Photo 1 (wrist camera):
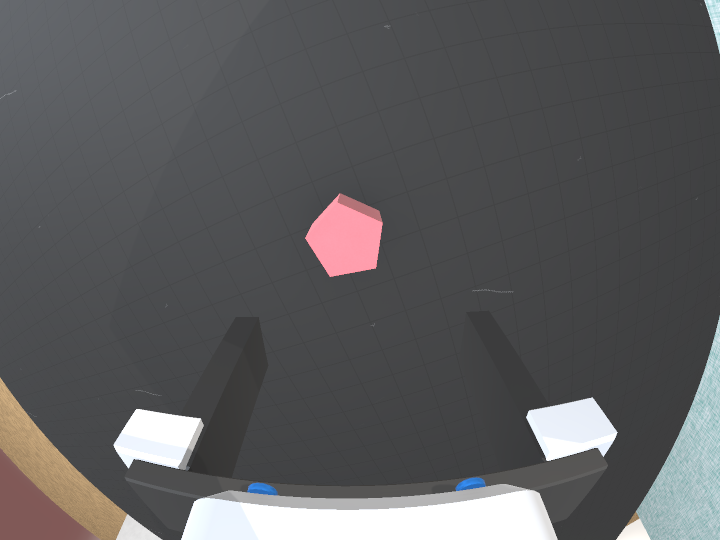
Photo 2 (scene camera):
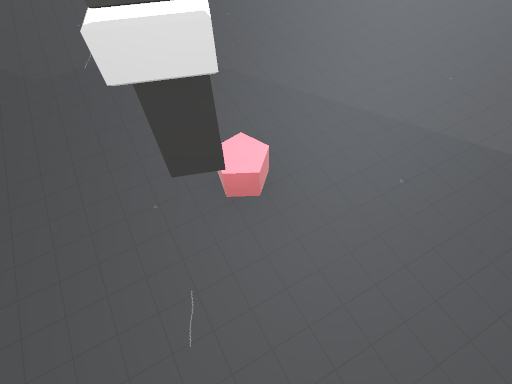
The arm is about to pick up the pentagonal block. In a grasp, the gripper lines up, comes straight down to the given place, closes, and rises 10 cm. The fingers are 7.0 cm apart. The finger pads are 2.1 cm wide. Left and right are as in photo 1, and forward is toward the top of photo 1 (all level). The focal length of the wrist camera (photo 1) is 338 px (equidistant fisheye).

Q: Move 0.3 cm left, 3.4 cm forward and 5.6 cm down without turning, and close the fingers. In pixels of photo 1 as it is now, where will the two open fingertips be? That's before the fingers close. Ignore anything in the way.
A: (281, 211) and (430, 207)

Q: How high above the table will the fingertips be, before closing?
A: 1.5 cm

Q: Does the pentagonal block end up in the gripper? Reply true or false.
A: true
